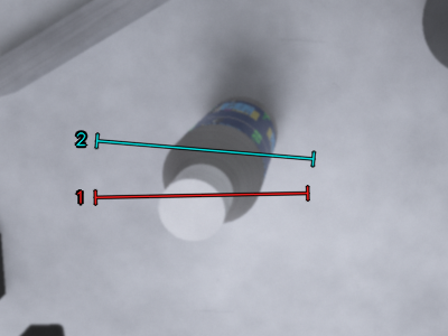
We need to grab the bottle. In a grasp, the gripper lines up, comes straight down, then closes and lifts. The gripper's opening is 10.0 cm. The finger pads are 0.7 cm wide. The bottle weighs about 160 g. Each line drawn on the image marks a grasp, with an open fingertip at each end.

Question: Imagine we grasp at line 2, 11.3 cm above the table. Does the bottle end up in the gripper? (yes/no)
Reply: no
